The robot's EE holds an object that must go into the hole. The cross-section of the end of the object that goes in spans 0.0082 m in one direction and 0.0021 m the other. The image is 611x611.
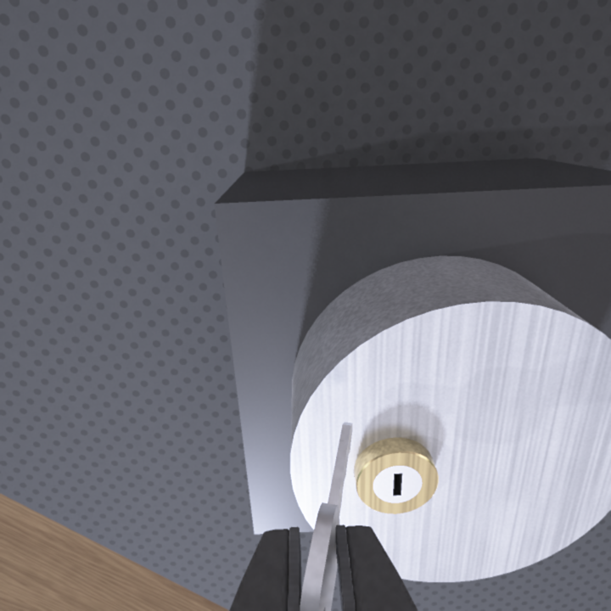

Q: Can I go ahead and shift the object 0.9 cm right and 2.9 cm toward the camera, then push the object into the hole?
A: Not yet. That move goes the wrong way. Tilt the object's rear end 17° right and 12° toward the camera, pivoting on its tip. Shift the object 0.9 cm right and 2.9 cm away from the camera. Then slide it straight in.
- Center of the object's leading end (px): (348, 425)
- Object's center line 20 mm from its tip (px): (335, 498)
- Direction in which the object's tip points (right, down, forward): [0.22, -0.61, 0.76]
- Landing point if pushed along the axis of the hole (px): (346, 412)
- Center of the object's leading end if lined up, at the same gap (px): (401, 499)
